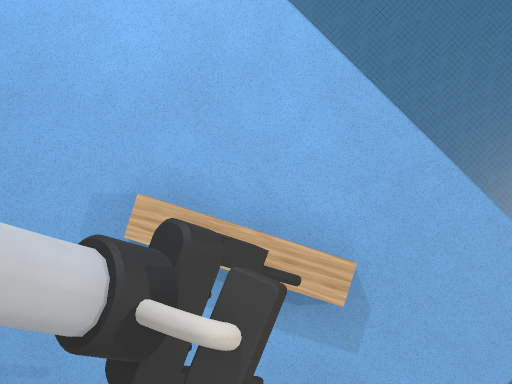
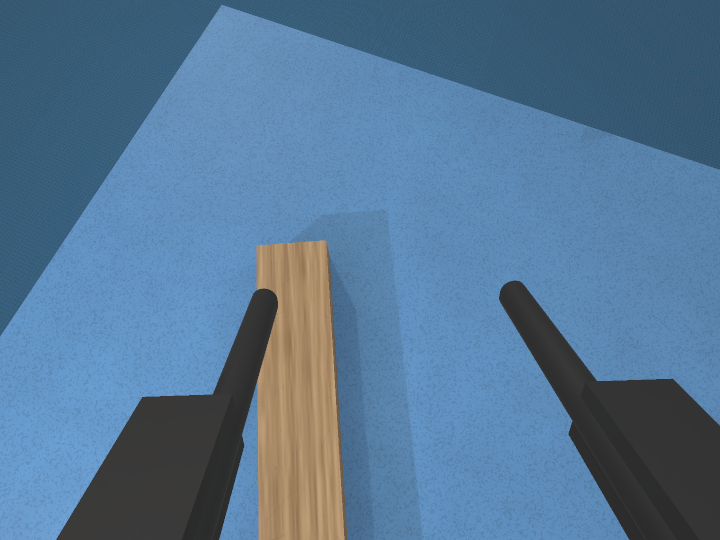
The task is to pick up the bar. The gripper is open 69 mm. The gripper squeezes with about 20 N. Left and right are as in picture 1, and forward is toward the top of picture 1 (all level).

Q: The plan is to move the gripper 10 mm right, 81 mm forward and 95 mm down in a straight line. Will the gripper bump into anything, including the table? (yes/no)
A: yes
